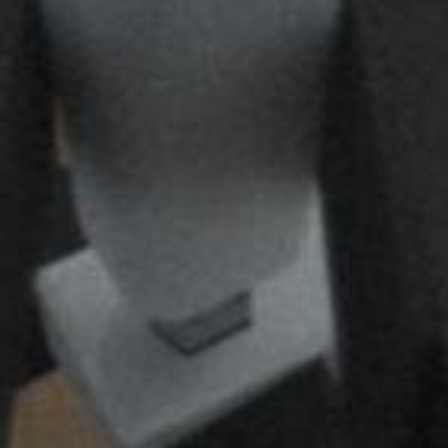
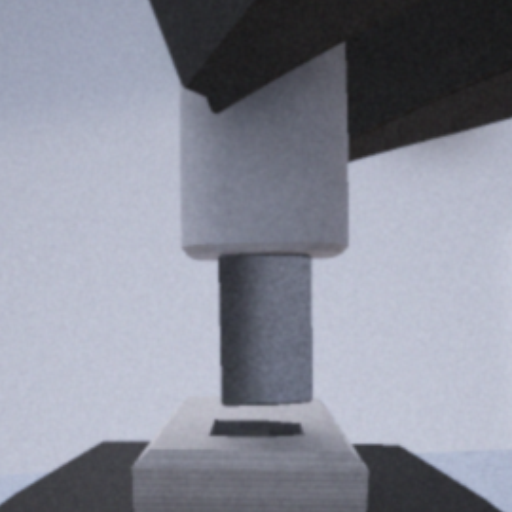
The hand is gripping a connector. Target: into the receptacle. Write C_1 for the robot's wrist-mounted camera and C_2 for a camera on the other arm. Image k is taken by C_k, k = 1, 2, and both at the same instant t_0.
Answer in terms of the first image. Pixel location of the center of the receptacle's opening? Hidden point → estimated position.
[196, 302]

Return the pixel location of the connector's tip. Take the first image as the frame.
[195, 299]

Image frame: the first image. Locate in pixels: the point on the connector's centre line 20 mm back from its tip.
[191, 163]

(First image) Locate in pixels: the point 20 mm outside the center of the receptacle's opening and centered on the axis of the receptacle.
[200, 178]

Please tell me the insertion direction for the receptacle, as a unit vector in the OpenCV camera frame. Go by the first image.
[-0.01, 0.63, 0.78]

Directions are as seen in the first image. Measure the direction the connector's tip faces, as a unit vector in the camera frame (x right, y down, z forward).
[0.01, 0.65, 0.76]

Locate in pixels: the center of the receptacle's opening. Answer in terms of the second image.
[257, 428]

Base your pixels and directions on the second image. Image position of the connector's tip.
[266, 399]

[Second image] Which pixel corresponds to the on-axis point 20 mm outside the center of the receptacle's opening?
[261, 192]

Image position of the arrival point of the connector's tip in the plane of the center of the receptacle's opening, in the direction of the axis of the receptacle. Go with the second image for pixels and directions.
[265, 429]

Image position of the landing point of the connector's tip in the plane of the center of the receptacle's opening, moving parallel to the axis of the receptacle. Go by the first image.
[195, 312]

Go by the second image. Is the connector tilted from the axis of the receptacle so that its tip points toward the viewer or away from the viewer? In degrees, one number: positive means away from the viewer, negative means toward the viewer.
+0.5

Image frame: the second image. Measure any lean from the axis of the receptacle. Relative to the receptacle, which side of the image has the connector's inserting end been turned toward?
Right

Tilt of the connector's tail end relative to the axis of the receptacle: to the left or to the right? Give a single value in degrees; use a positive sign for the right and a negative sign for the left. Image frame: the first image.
-1.4

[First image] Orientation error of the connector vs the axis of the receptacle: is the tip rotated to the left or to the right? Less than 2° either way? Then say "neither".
neither

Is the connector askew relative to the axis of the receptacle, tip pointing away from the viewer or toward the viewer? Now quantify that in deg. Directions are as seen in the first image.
1.5° toward
